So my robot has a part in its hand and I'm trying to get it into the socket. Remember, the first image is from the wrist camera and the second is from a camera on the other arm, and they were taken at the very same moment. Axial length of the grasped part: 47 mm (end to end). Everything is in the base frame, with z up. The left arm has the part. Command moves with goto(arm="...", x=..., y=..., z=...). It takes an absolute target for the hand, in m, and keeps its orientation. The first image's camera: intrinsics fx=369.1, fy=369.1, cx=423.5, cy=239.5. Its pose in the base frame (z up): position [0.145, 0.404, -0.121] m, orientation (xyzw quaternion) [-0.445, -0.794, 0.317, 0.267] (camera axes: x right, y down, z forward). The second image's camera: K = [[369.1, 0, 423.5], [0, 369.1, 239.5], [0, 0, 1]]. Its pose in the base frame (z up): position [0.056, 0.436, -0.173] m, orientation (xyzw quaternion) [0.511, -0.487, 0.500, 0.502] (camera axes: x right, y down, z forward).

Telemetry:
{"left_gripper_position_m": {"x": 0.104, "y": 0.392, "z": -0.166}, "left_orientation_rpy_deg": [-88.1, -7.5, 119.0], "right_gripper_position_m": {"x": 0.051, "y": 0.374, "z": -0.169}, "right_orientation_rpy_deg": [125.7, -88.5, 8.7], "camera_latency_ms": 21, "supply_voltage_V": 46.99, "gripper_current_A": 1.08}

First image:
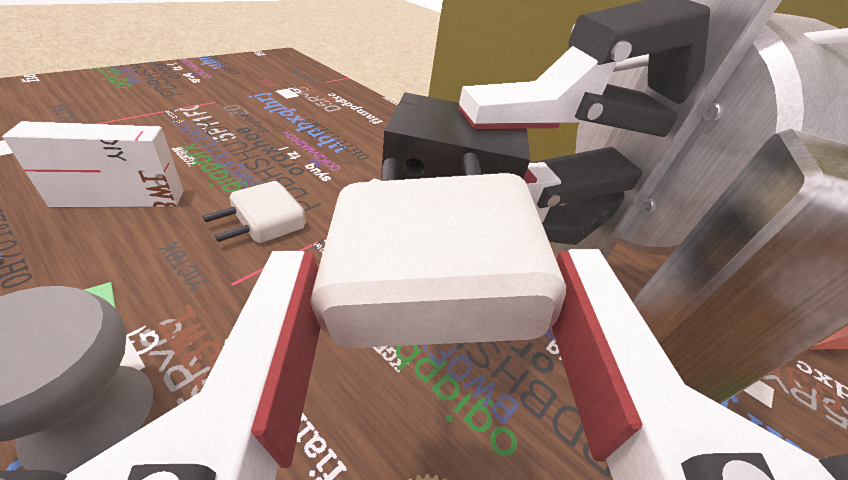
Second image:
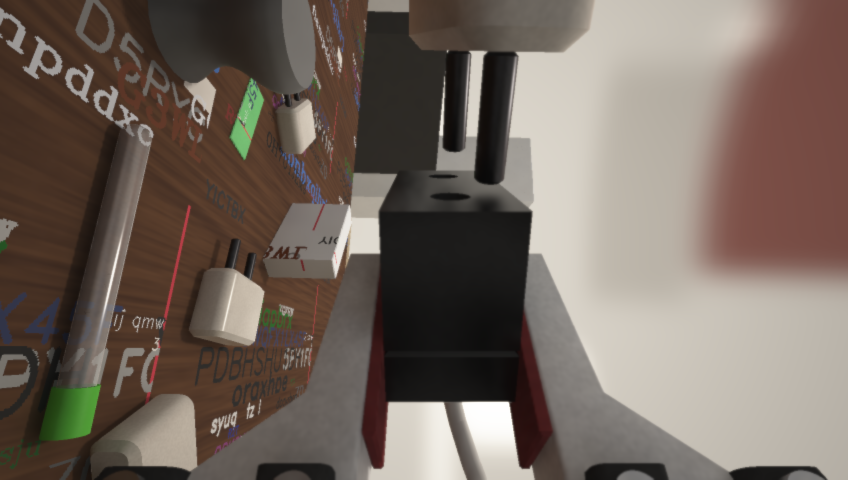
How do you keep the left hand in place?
goto(arm="left", x=0.104, y=0.392, z=-0.166)
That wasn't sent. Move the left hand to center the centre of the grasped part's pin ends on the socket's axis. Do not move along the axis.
goto(arm="left", x=0.102, y=0.397, z=-0.170)
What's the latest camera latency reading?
21 ms
